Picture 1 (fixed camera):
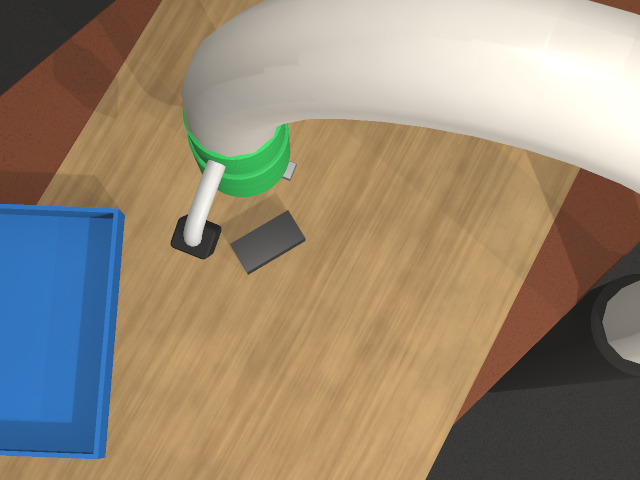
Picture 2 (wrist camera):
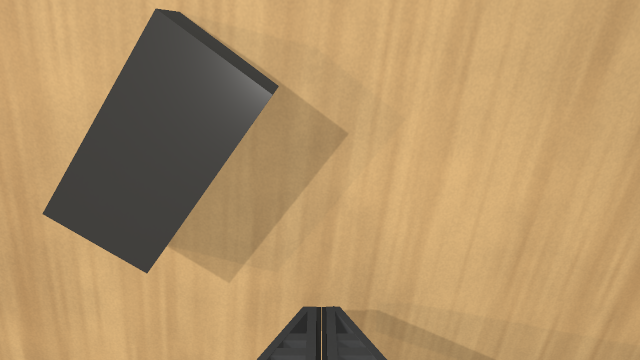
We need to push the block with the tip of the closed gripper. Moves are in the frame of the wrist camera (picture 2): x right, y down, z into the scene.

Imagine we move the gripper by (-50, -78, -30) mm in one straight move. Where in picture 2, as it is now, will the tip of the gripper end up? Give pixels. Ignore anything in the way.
(97, 23)

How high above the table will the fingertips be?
10 mm

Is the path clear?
No
